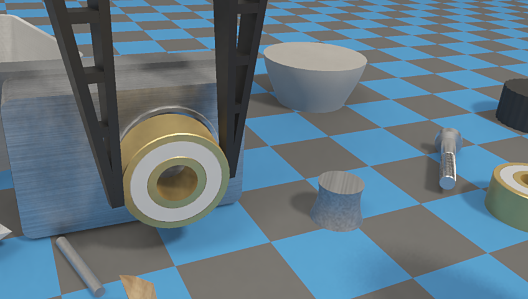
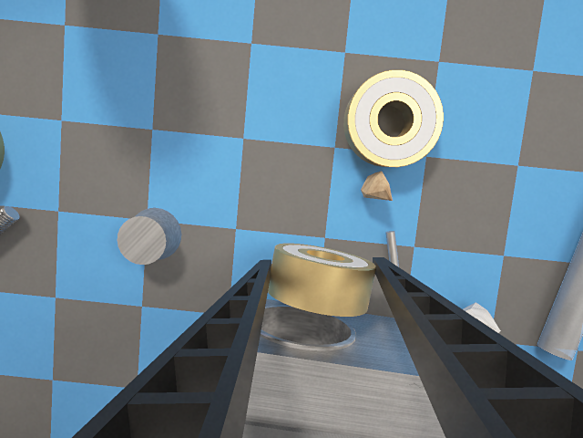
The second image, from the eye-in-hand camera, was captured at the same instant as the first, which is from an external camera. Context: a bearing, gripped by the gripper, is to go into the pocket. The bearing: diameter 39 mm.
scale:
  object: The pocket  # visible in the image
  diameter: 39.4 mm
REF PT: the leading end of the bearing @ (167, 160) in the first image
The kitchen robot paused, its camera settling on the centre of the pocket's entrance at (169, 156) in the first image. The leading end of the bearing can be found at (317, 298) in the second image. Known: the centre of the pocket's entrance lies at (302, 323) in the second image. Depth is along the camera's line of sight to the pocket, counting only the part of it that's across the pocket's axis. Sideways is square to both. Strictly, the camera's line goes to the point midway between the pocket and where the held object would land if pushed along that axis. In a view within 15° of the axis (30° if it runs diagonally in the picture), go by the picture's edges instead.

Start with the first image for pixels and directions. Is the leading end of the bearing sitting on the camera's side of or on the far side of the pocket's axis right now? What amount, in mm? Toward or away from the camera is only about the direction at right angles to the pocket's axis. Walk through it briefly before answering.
The first image: leading end at (167, 160), pocket at (169, 156)
The second image: leading end at (317, 298), pocket at (302, 323)
Let g be the gap along the axis, d the offset away from the first image's camera, and s the offset to the right in the first image
s ≈ -1.5 mm
In the first image it looks 1.1 mm out along the axis: 0.5 g + 0.86 d + 0.01 s = 1.1
In the second image it looks 10.4 mm out along the axis: 0.94 g + 0.3 d - 0.16 s = 10.4
Solving: g = 12.8 mm, d = -6.1 mm
=> Camera's side, 6.1 mm

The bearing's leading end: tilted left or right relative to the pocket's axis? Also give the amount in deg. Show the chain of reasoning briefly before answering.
Leading end at (167, 160)
10 mm back along its center line: (173, 173)
If it were straight, that would be at (174, 173)
The difference has a component of 1.3 px left
At about 2.78 px/mm, that's 1.3 / 2.78 = 0.5 mm
Its back end leans asin(0.5 / 10) = 3° that way, so its leading end points right
=> Right, 3°
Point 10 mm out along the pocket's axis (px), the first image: (176, 167)
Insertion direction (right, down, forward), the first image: [-0.40, -0.43, 0.81]
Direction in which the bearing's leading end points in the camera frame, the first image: [-0.36, -0.45, 0.82]
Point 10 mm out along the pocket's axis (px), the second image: (305, 299)
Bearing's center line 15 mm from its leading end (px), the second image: (324, 260)
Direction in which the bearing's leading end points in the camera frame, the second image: [-0.18, 0.98, 0.10]
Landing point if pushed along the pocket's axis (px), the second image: (312, 329)
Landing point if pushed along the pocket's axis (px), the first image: (159, 146)

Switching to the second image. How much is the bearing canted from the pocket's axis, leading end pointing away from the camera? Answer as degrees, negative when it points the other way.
-1

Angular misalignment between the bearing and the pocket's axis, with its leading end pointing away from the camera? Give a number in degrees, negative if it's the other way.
-1

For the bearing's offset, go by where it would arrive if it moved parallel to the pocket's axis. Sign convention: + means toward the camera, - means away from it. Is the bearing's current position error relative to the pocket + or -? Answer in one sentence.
The error is +.

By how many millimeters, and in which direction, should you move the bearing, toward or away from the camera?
4.7 mm away from the camera
